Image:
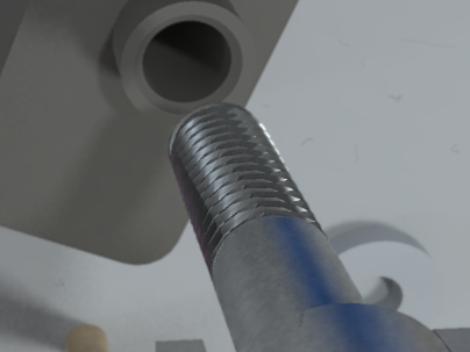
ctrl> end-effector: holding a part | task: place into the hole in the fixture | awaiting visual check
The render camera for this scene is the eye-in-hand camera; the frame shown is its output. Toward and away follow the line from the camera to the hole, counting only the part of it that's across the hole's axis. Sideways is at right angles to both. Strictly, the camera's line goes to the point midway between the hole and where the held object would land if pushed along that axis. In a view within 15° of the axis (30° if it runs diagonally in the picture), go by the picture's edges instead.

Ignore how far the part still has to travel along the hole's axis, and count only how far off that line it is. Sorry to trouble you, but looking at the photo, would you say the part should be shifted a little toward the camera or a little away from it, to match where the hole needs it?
toward
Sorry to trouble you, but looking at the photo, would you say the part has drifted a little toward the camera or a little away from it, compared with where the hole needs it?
away
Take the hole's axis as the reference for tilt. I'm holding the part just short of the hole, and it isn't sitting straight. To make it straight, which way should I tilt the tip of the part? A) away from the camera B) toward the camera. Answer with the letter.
B
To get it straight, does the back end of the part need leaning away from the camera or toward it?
Away from the camera
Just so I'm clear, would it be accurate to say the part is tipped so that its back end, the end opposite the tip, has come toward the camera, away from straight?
Yes
